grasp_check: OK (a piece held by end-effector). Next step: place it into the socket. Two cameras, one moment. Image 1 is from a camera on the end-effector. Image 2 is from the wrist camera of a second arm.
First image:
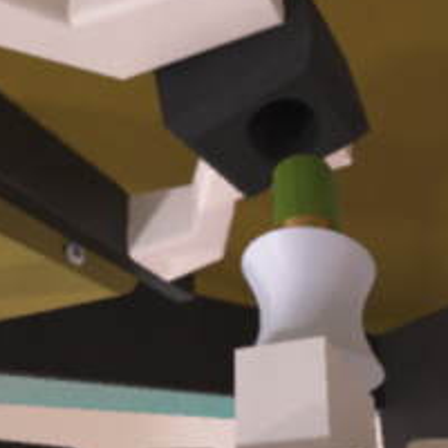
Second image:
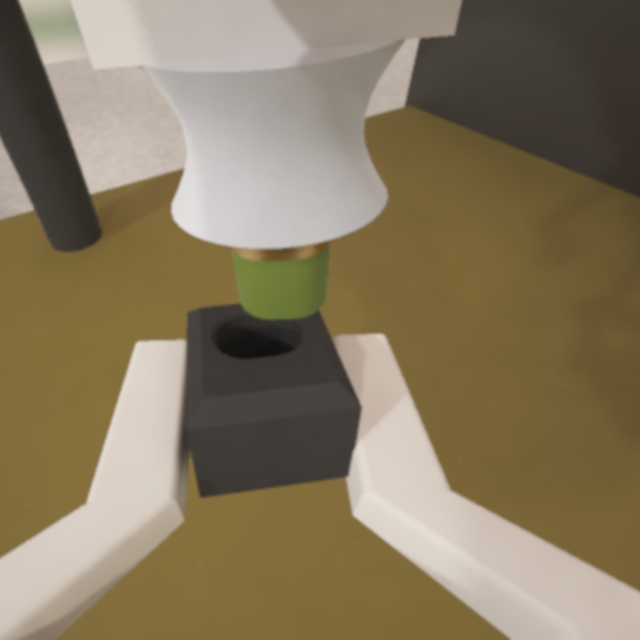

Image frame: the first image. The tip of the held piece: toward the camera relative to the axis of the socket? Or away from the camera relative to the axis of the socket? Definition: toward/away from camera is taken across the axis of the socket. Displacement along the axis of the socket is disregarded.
Away
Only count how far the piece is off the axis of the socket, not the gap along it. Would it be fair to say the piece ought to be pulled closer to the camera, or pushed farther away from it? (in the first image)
pulled
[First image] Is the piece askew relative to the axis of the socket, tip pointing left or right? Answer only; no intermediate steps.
Right
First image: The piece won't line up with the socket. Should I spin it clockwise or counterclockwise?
Spin it 9.3° counterclockwise.
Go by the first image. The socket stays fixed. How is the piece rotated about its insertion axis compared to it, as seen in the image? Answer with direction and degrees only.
clockwise 9.3 degrees
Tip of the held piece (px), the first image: [306, 180]
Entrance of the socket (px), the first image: [287, 134]
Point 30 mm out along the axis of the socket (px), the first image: [339, 321]
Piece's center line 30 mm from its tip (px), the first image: [314, 376]
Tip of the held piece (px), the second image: [282, 296]
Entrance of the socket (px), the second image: [258, 332]
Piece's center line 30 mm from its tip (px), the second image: [267, 36]
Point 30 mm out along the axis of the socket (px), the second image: [248, 96]
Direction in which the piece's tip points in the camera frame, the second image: [0.09, 0.70, 0.71]
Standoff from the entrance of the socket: 5.8 mm
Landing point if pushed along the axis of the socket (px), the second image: [282, 330]
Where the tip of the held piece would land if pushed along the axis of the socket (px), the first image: [297, 148]
